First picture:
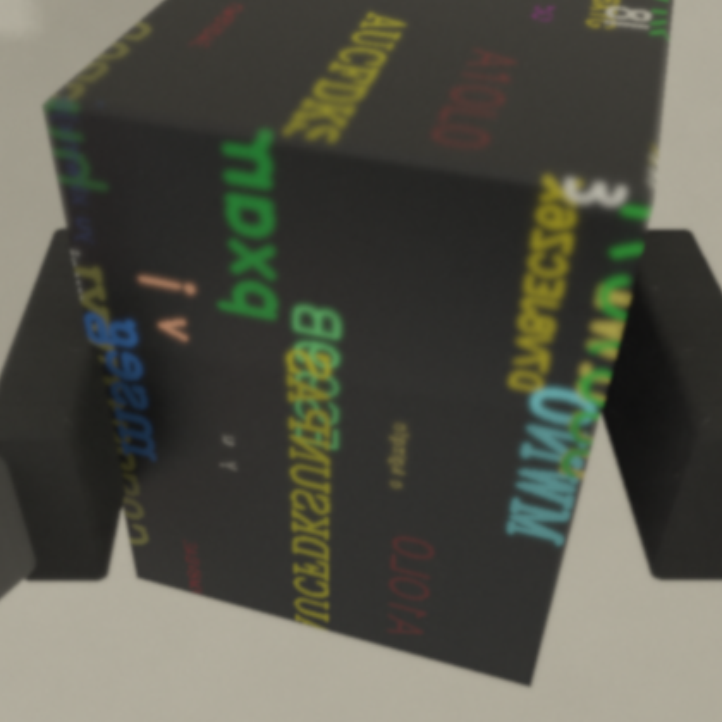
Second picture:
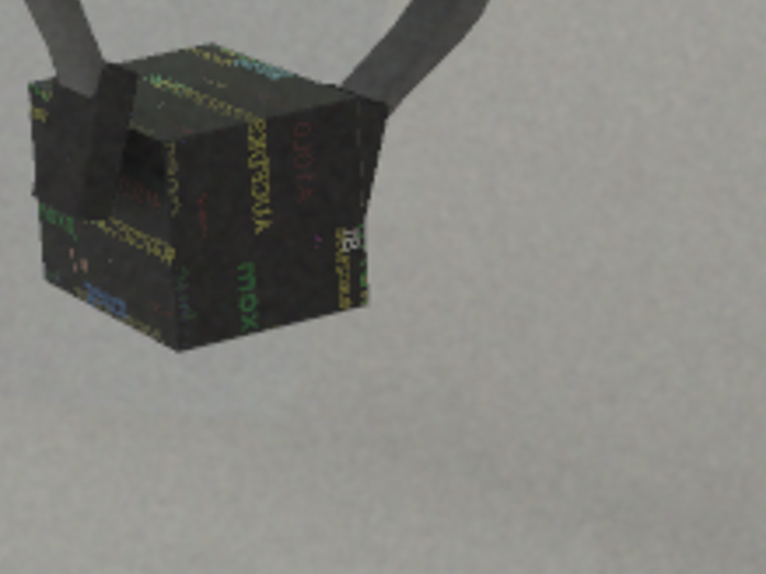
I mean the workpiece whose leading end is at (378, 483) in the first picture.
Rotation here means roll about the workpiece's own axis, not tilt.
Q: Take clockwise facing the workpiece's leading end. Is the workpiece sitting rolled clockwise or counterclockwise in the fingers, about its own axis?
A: counterclockwise

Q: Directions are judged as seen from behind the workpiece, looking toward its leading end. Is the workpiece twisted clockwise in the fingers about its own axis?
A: yes

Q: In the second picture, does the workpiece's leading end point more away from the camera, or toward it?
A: toward

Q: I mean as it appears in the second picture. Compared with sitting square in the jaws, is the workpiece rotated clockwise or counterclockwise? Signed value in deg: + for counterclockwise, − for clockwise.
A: +18
